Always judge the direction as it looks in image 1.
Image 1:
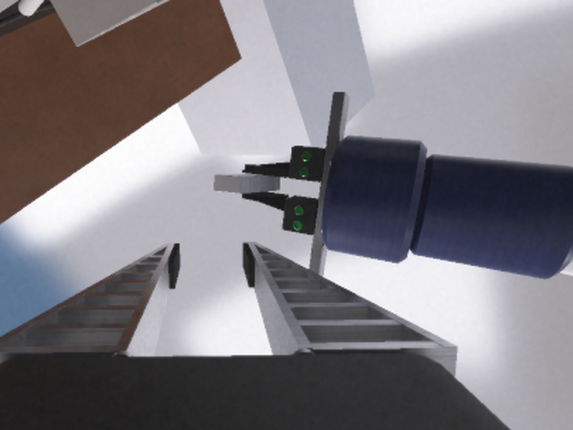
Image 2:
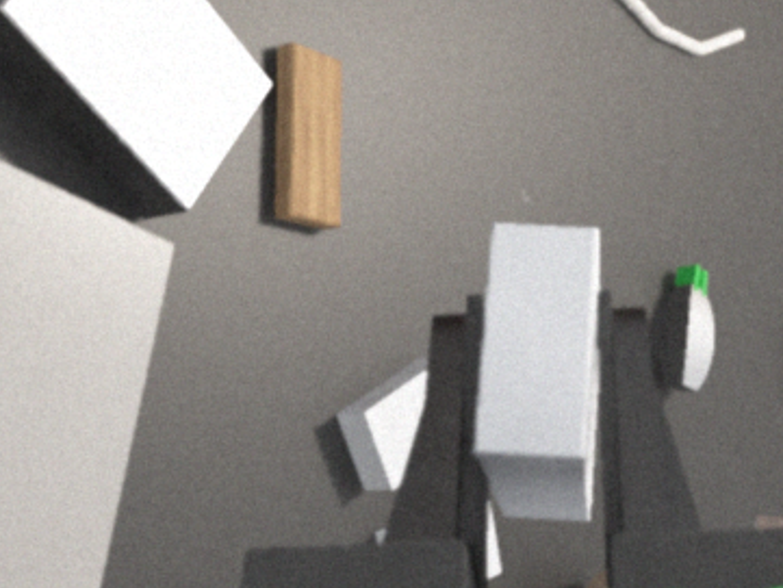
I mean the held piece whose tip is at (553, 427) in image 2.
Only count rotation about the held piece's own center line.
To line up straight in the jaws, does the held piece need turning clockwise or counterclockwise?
Clockwise
